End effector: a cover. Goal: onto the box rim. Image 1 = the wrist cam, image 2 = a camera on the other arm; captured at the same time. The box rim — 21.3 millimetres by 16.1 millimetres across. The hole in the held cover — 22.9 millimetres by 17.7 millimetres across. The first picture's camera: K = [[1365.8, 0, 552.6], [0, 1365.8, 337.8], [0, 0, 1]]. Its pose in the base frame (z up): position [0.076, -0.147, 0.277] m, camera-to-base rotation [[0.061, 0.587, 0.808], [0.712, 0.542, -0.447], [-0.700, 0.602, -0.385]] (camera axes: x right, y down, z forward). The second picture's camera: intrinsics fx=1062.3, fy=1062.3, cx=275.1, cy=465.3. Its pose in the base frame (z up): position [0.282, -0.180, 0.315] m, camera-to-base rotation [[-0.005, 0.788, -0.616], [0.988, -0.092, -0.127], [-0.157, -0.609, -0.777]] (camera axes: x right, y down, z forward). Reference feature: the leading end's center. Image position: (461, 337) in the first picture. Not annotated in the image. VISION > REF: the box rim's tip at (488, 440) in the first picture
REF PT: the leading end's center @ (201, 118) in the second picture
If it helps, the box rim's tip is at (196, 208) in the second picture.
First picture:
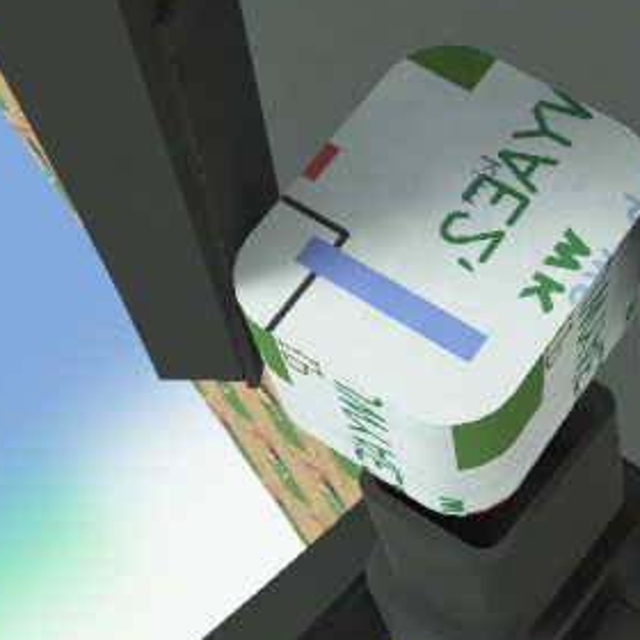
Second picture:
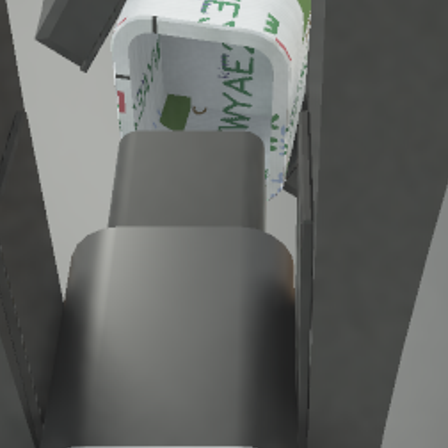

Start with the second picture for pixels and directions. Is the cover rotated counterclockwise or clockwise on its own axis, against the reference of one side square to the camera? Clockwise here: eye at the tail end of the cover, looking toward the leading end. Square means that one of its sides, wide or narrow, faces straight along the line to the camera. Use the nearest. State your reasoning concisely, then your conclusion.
Across its leading end, its midline runs from (116, 106) to (287, 131)
Square to the camera, that would run from (117, 89) to (284, 147)
So it's rolled about 14° clockwise
Answer: clockwise
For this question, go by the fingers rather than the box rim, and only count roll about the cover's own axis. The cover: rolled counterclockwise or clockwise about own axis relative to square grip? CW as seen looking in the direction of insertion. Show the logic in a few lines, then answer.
Across its leading end, its midline runs from (116, 106) to (287, 131)
Square in the fingers, that would run from (125, 70) to (273, 163)
So it's rolled about 31° clockwise
Answer: clockwise
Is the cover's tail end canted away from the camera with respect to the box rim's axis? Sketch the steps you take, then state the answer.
Leading end at (201, 118)
10 mm back along its center line: (216, 67)
If it were straight, that would be at (204, 71)
The difference has a component of 5.9 px toward the camera
At about 6.78 px/mm, that's 5.9 / 6.78 = 0.9 mm
Its tail end leans asin(0.9 / 10) = 5° that way, so its leading end points away from the camera
Answer: no
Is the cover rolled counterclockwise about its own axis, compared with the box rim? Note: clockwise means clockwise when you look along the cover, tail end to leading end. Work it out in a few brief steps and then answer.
Across its leading end, its midline runs from (116, 106) to (287, 131)
Matched to the box rim, that would run from (116, 109) to (287, 127)
So it's rolled about 3° counterclockwise
Answer: yes
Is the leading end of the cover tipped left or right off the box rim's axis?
left
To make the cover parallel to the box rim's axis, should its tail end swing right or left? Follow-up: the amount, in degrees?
left, 9°
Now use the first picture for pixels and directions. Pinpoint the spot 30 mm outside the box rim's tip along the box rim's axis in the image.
(438, 235)
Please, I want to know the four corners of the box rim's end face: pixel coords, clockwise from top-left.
(488, 322), (625, 397), (488, 574), (347, 485)
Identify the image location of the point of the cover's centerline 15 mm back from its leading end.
(451, 245)
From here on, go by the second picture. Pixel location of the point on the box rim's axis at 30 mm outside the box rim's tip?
(206, 58)
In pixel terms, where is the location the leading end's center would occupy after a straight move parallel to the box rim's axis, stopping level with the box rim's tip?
(195, 207)
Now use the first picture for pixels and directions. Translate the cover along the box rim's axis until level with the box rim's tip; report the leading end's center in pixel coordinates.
(487, 441)
